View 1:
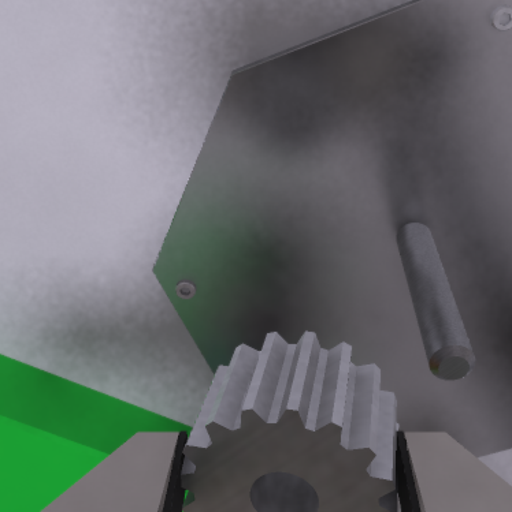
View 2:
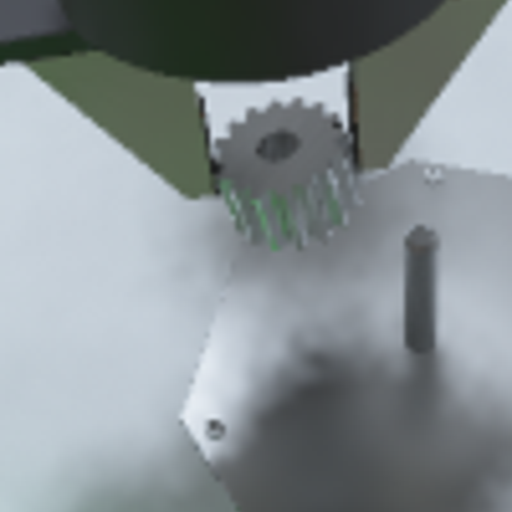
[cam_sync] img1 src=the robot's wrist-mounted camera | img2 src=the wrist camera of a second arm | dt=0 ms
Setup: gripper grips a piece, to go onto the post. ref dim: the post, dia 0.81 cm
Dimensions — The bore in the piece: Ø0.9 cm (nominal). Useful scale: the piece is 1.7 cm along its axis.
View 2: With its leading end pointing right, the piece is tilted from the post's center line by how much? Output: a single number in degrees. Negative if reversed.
10
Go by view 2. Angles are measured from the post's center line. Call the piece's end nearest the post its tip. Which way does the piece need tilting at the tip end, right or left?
Left
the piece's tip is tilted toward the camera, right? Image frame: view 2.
yes
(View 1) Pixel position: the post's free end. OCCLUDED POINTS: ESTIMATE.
(453, 368)
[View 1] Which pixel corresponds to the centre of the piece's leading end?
(302, 411)
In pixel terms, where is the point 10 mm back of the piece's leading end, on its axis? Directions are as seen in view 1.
(292, 460)
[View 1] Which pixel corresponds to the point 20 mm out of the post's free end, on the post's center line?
(483, 463)
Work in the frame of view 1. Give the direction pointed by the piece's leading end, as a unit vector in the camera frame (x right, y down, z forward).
[0.15, -0.36, 0.92]
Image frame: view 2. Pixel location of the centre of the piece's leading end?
(296, 199)
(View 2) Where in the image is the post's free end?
(421, 235)
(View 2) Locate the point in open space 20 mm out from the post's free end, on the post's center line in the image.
(421, 180)
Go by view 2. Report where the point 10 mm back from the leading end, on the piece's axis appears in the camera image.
(285, 168)
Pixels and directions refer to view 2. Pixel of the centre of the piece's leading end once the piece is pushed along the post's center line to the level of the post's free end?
(300, 238)
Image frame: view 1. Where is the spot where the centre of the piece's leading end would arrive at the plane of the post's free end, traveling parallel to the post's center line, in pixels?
(301, 348)
